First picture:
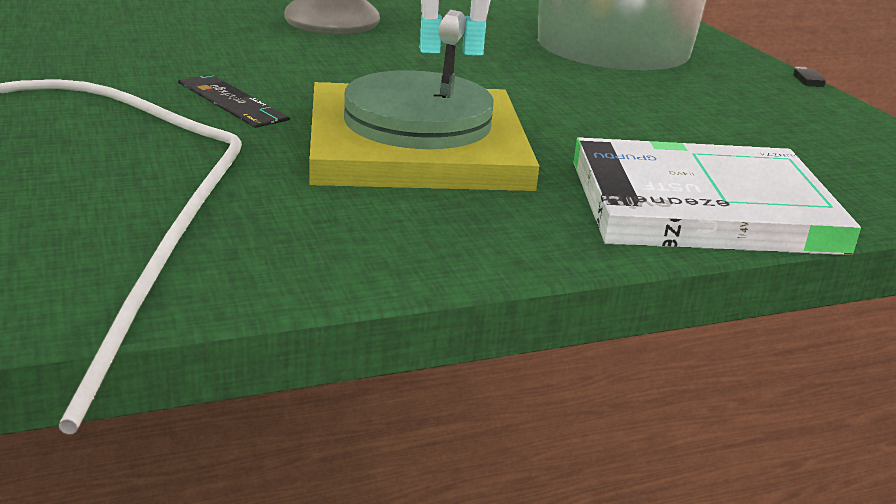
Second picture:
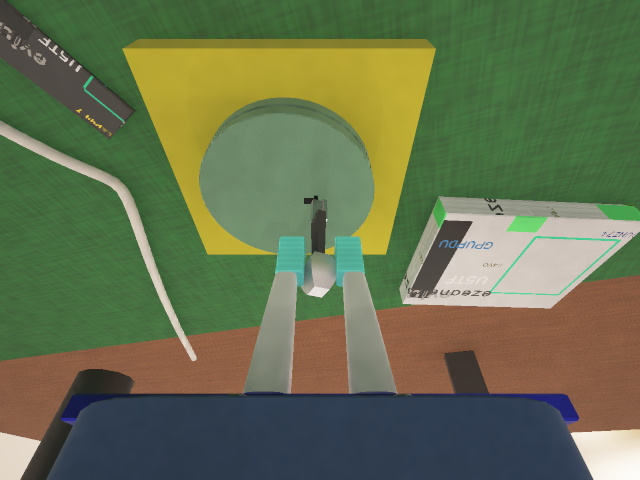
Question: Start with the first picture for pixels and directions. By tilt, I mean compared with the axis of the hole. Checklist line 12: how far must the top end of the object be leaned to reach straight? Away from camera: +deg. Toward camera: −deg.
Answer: 7°
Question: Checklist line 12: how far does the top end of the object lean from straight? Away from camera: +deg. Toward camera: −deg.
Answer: -7°
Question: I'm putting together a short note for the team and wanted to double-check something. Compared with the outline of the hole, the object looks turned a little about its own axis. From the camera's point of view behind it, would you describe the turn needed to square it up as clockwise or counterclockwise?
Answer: Counterclockwise
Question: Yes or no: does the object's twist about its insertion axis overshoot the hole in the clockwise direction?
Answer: Yes
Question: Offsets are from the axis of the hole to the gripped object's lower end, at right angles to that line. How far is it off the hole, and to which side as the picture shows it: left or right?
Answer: 3.2 mm to the right
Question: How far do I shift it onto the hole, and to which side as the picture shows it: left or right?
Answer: 3.2 mm to the left
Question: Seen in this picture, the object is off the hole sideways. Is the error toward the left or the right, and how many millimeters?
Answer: Toward the right, 3.2 mm
